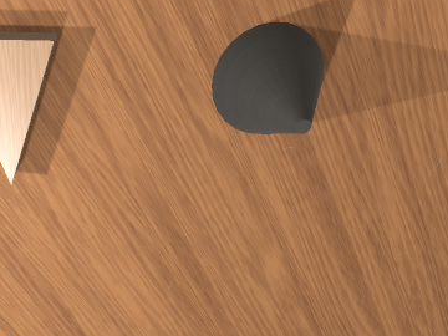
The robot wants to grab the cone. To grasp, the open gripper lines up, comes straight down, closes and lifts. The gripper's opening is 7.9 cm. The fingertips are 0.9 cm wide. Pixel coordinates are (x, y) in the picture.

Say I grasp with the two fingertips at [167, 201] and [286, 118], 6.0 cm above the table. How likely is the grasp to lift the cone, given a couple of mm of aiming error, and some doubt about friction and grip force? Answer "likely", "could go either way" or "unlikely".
unlikely
